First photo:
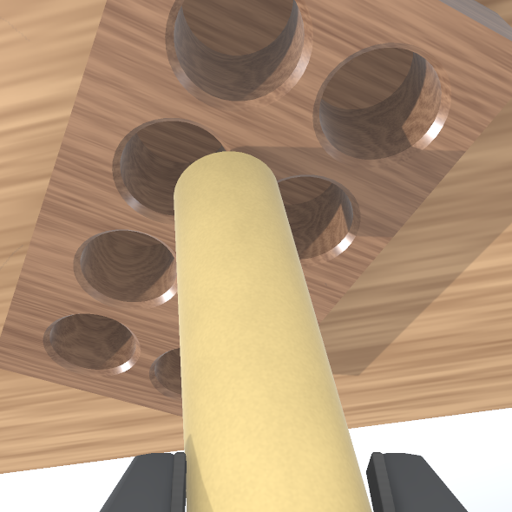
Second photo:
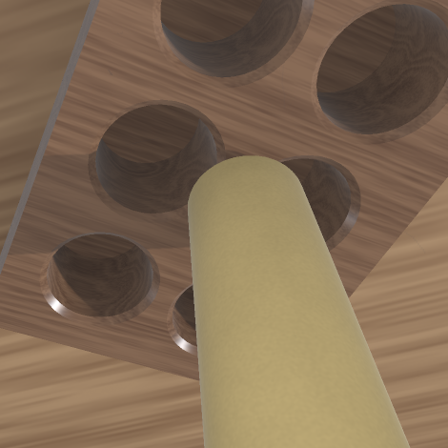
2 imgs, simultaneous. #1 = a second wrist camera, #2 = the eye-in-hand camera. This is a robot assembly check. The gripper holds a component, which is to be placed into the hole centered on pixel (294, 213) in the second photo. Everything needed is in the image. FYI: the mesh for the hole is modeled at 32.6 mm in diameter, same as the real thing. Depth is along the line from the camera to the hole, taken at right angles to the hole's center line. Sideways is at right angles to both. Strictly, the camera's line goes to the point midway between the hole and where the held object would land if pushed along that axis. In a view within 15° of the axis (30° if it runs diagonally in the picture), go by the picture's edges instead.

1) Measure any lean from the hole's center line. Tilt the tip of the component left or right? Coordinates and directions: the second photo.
Left
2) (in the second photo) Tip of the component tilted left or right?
Right
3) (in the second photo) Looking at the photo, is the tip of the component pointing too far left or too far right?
It's pointing too far right.
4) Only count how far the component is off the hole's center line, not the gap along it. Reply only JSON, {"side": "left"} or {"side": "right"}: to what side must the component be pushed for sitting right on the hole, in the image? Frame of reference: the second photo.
{"side": "right"}
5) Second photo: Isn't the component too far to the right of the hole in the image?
No
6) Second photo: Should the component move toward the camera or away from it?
away
